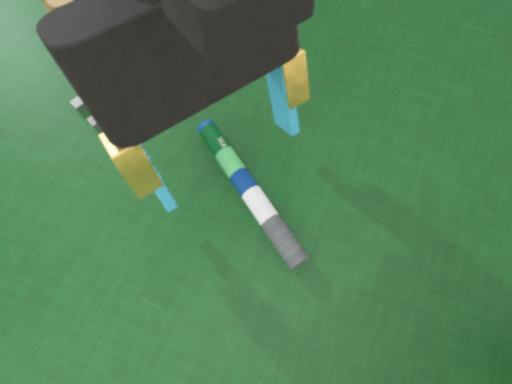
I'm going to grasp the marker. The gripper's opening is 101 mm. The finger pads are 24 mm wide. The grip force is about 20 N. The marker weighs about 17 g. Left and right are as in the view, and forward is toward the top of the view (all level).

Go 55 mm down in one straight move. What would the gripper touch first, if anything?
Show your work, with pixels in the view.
Path of the gripper's tip: (229, 162) to (233, 191)
Height above the table: 26 mm to -29 mm
After 24 mm, a finger hits the table at (275, 138).
Answer: The table
